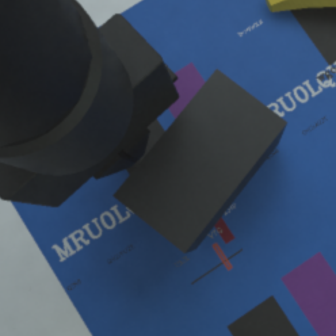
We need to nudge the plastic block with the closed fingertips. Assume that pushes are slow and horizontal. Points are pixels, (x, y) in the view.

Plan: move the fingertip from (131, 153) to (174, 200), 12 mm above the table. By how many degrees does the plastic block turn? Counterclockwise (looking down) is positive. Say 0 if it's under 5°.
32
